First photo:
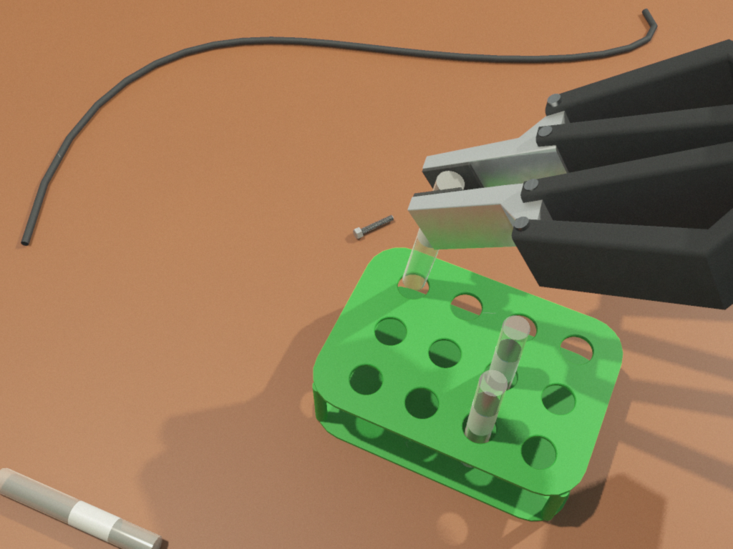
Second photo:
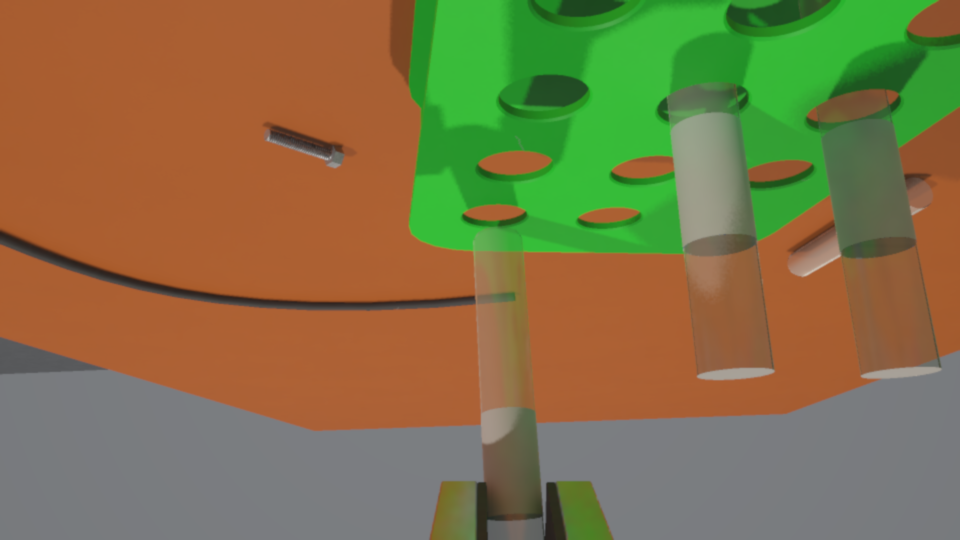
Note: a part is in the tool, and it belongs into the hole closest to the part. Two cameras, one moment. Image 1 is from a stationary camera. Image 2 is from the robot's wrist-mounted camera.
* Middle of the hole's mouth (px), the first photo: [413, 285]
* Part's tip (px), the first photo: [413, 281]
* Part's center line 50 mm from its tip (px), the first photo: [438, 214]
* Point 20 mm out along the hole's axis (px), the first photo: [416, 258]
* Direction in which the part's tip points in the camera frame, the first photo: [-0.13, 0.48, 0.87]
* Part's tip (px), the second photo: [497, 236]
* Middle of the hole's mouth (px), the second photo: [494, 217]
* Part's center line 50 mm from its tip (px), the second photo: [513, 504]
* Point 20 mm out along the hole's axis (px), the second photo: [498, 317]
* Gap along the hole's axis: 4.0 mm
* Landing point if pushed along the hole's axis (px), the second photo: [496, 217]
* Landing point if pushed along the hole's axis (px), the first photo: [413, 286]

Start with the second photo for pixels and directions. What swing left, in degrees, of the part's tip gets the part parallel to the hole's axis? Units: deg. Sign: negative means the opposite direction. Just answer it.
-1

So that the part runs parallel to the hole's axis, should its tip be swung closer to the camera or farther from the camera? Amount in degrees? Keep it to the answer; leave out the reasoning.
Closer, 8 deg

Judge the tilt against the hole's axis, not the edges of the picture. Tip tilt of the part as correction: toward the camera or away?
As correction, the tip should be tilted 8° toward the camera.
